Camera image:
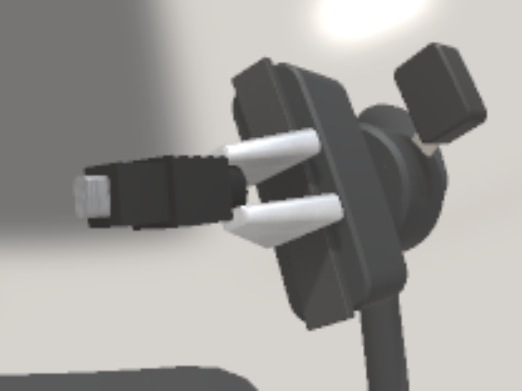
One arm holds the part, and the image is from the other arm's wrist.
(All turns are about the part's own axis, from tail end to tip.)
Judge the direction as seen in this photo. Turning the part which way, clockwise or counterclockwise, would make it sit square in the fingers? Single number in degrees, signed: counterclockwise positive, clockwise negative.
+16.6
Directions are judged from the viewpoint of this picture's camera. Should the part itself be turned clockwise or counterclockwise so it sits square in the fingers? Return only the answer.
Counterclockwise
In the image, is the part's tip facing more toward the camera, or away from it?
Toward
